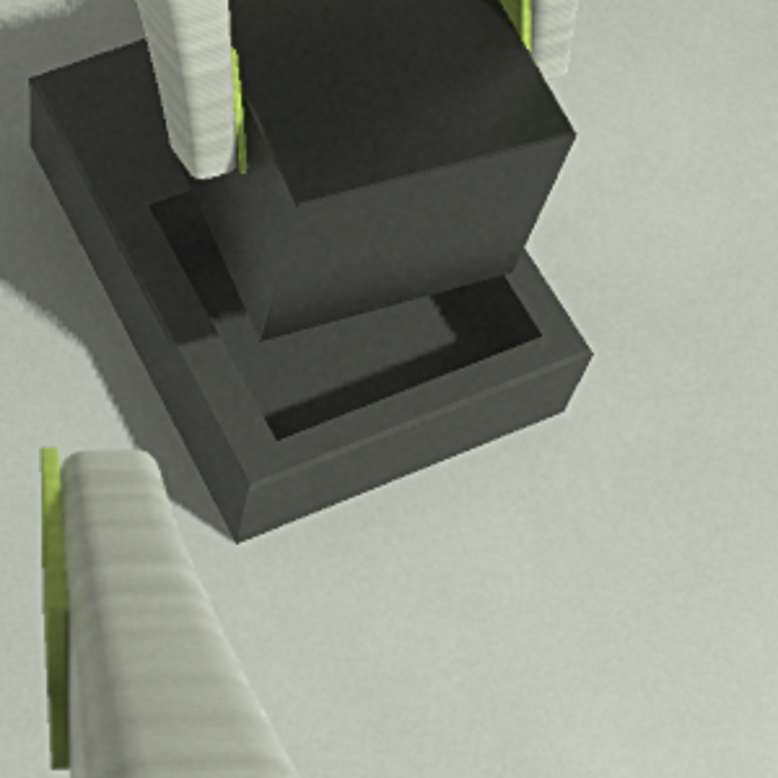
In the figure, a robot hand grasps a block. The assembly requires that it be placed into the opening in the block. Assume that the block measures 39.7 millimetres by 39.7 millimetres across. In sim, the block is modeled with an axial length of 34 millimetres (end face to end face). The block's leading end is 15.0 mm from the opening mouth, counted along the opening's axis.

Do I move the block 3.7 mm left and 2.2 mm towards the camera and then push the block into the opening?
No. That move goes the wrong way. Tilt the block's upper end 2.0° left, pivoting on its leading end. Twist it 4.6° counterclockwise, as seen from its upper end. Move the block 3.7 mm right and 2.2 mm towards the camera. Then push it straight in.
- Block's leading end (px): [334, 198]
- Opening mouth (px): [342, 269]
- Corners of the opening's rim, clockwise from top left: [148, 205], [401, 113], [543, 336], [276, 441]
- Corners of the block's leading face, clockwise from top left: [162, 126], [401, 66], [512, 273], [260, 343]
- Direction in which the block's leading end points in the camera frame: [-0.05, 0.50, 0.86]
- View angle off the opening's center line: 32.6°
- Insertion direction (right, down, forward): [-0.01, 0.49, 0.87]
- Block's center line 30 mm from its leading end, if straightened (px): [363, 74]
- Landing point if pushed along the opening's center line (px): [321, 252]
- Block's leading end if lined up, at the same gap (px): [355, 216]
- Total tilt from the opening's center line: 2.6°
